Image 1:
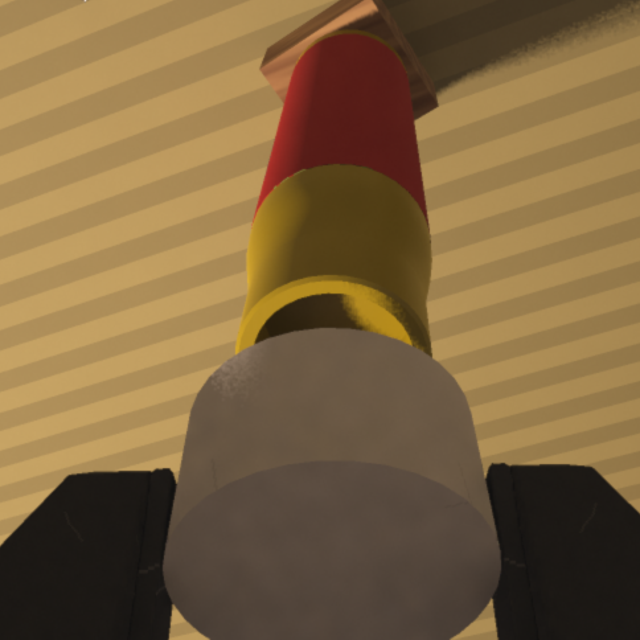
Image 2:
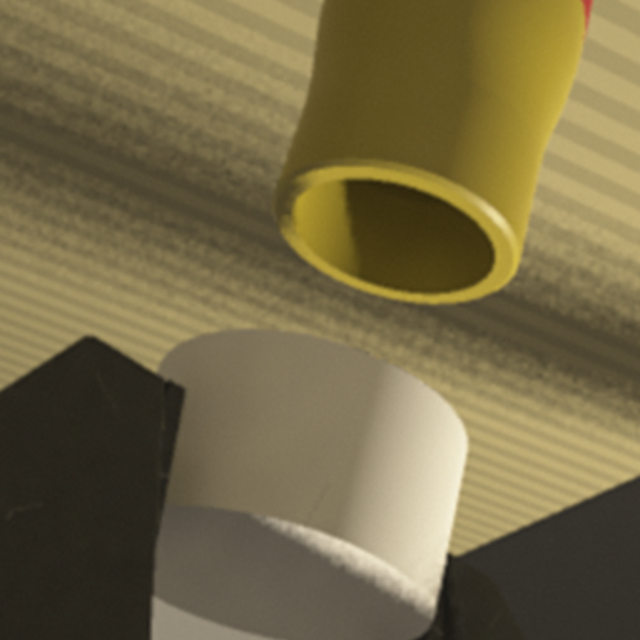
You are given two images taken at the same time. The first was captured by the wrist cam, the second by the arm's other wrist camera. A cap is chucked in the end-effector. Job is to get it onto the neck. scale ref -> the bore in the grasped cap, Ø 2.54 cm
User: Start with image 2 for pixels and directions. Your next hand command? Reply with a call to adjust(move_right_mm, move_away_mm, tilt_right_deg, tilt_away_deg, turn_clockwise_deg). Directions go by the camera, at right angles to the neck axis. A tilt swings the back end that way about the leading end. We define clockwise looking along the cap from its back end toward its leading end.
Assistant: adjust(2.7, -3.1, 0, 5, 0)
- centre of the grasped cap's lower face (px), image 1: [330, 436]
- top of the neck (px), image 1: [333, 362]
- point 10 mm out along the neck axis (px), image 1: [329, 417]
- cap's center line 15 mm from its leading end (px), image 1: [332, 568]
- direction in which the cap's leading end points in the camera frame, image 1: [-0.02, -0.55, 0.84]
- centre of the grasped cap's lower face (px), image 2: [312, 415]
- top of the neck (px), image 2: [393, 240]
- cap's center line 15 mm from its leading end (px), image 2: [266, 574]
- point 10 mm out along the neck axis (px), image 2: [367, 333]
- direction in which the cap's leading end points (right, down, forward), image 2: [0.19, -0.81, 0.56]
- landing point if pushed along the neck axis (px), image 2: [361, 248]
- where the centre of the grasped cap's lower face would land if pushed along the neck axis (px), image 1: [336, 333]
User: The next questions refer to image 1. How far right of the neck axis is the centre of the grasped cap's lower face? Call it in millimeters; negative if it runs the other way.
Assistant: 0.2
